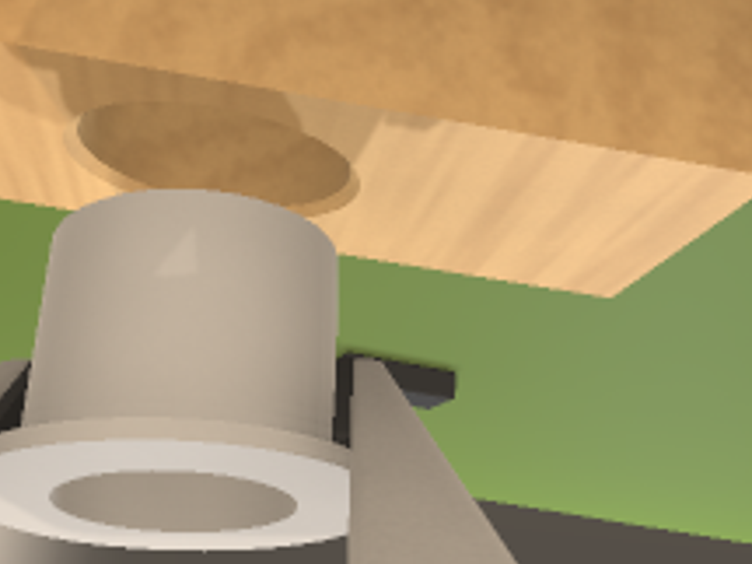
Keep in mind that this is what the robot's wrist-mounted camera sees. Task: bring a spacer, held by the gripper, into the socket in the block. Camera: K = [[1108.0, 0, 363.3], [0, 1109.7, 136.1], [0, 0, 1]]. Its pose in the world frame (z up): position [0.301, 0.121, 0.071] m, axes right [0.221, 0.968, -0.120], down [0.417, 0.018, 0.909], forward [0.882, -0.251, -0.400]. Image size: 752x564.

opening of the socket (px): (213, 167)
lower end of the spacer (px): (196, 258)
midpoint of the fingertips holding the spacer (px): (194, 374)
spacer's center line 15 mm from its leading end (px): (185, 381)
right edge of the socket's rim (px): (346, 192)
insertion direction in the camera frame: [0.12, -0.91, 0.40]
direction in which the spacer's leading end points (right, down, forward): [0.00, -0.85, 0.53]
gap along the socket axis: 11.6 mm
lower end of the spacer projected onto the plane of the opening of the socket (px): (213, 167)

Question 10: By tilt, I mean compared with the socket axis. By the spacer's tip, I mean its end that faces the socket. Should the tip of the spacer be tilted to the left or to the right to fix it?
The tip should be tilted to the right.

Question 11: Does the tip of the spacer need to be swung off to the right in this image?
Yes.

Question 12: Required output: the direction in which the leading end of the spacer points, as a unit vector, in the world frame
[0.12, -0.15, -0.98]

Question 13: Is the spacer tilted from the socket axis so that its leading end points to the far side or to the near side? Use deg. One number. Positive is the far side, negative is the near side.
10

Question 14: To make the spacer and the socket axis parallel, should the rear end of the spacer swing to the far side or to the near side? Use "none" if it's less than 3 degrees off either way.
far side

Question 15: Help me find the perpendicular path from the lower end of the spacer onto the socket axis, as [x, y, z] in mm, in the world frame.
[0.1, -0.1, 0.0]

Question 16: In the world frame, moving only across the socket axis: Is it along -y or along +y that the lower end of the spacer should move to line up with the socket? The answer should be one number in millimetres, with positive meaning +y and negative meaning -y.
-0.1

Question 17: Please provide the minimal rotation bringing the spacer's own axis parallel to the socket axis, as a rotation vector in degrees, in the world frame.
[9, 7, 0]
